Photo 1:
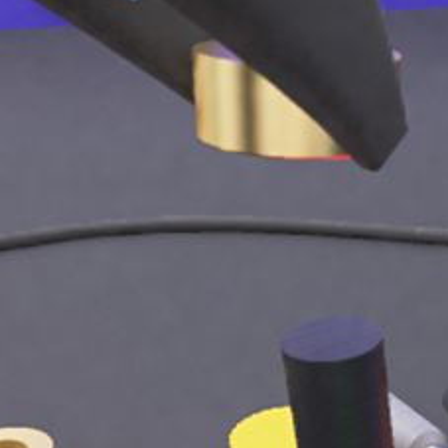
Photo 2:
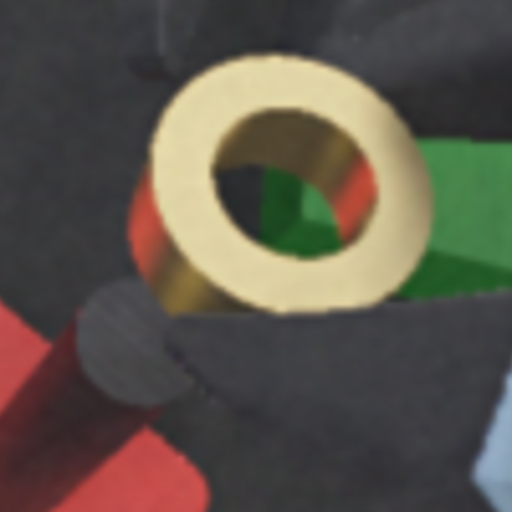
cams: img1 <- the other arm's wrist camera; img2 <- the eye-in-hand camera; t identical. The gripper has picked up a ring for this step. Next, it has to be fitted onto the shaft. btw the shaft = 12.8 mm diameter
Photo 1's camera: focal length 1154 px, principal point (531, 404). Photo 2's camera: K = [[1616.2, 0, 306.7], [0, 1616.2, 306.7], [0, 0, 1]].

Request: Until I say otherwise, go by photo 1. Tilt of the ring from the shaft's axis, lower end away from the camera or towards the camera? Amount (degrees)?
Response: Towards, 4.2 degrees
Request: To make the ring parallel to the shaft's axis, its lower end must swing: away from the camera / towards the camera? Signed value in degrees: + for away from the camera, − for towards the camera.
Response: 4.2
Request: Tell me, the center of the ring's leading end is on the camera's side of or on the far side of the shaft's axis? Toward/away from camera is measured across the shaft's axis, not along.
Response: Camera's side
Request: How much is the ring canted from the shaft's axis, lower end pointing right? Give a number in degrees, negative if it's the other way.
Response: -6.2
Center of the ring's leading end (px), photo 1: (300, 137)
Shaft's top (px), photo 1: (331, 338)
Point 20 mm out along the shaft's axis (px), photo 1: (312, 185)
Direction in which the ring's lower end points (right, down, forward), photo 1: [-0.06, 0.91, 0.41]
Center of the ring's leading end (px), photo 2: (264, 236)
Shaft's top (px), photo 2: (141, 341)
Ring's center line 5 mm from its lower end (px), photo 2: (280, 208)
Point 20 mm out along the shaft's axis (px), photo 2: (212, 265)
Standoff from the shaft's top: 26.3 mm
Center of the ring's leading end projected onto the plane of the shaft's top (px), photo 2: (163, 340)
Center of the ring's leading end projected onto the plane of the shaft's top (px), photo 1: (326, 346)
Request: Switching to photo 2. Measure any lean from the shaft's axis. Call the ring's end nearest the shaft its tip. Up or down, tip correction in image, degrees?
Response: Up 3.1°
